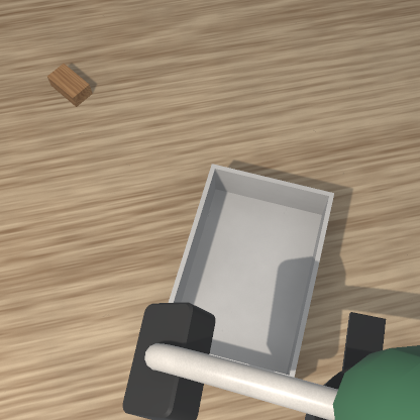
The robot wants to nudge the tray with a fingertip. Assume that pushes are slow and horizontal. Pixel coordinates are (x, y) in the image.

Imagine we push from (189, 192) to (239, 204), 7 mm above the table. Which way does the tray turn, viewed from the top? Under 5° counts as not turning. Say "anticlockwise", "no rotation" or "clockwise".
clockwise
